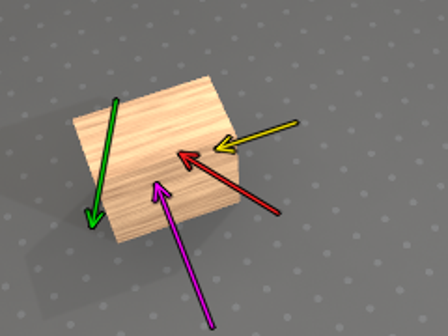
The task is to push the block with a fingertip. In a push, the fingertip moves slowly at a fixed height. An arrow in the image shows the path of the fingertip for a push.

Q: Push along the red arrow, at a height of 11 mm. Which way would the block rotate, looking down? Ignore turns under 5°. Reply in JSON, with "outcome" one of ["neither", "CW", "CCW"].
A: {"outcome": "CCW"}
